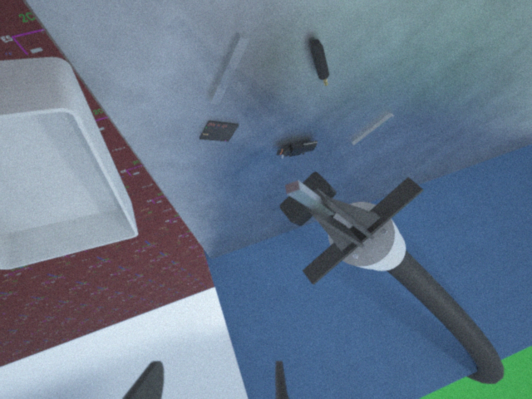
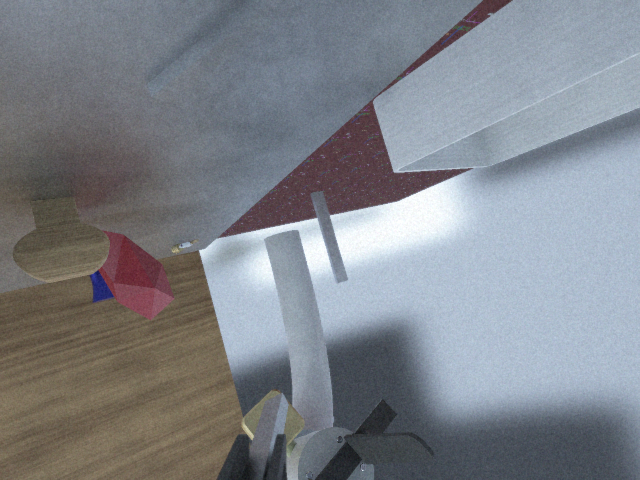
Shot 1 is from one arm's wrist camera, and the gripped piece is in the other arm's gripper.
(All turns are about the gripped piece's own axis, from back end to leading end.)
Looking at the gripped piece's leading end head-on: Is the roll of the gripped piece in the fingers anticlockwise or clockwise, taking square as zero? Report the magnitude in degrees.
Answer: 28° clockwise
